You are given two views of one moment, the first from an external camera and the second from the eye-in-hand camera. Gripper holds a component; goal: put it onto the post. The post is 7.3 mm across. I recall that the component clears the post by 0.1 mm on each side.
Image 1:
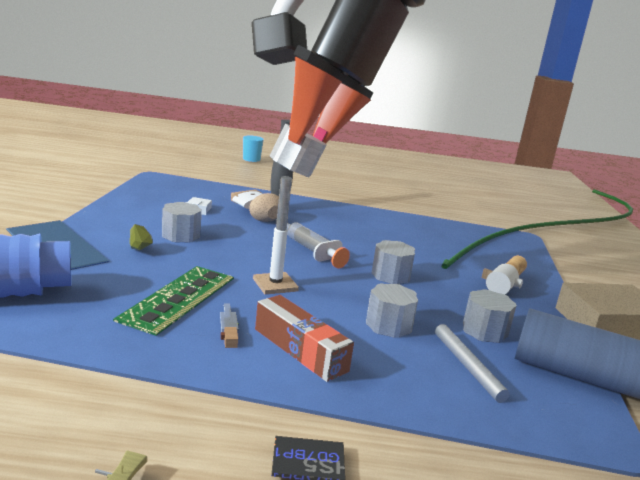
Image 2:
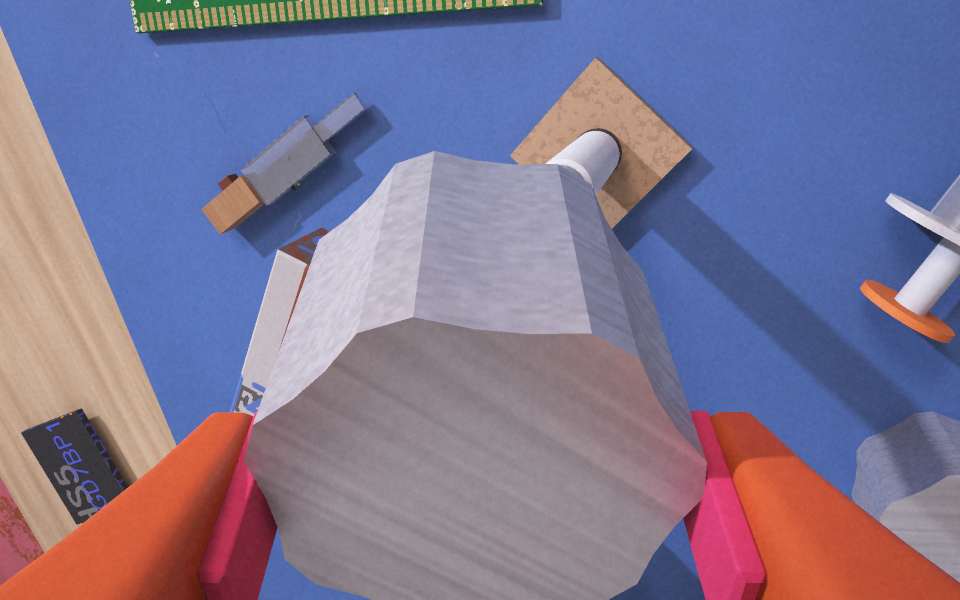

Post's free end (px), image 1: (286, 177)
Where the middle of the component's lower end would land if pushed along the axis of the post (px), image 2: (499, 275)
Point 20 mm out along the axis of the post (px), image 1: (289, 148)
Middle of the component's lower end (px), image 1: (290, 166)
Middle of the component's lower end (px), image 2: (476, 300)
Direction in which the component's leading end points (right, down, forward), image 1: [-0.46, 0.86, 0.21]
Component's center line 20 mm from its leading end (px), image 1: (304, 138)
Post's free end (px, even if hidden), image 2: (498, 256)
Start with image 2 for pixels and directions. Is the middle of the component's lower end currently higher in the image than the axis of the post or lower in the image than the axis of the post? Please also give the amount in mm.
Lower, 1.9 mm
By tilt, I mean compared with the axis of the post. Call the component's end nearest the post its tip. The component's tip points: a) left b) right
a
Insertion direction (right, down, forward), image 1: [-0.12, 0.92, 0.37]
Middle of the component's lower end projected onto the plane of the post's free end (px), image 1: (289, 178)
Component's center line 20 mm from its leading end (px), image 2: (475, 462)
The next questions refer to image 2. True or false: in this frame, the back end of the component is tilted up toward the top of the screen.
False
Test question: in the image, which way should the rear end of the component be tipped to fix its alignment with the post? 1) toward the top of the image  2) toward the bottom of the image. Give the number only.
1
